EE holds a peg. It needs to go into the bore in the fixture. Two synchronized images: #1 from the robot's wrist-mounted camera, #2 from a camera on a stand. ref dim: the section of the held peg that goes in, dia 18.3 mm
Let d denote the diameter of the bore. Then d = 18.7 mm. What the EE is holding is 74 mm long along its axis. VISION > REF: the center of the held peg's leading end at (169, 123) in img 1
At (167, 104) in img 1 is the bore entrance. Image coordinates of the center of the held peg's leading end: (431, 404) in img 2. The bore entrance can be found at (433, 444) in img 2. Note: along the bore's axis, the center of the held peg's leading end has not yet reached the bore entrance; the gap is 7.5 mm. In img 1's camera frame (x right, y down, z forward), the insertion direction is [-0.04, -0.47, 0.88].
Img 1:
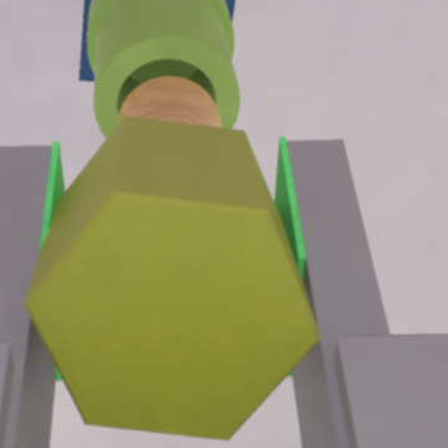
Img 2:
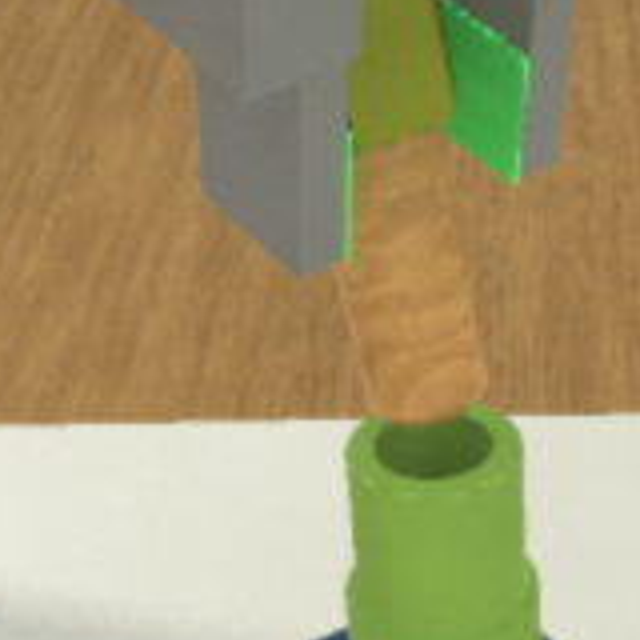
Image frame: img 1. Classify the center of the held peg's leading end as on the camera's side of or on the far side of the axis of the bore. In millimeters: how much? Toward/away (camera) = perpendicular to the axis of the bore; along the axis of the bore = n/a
0.0 mm

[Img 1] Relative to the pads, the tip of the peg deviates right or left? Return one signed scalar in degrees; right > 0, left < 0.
0.0

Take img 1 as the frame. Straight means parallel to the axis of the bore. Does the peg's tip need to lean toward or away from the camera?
It needs to lean toward the camera.

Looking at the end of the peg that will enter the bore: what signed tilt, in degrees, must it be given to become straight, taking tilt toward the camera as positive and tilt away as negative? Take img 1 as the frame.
12.1°

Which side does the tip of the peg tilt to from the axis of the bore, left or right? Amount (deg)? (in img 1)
1.3° right
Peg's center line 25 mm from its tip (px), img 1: (169, 168)
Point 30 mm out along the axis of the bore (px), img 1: (175, 190)
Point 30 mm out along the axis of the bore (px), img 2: (423, 275)
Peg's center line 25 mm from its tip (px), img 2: (395, 253)
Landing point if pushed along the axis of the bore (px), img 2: (433, 444)
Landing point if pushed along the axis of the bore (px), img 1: (167, 104)

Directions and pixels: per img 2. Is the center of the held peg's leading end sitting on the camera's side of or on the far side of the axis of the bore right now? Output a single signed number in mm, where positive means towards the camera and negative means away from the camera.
0.0
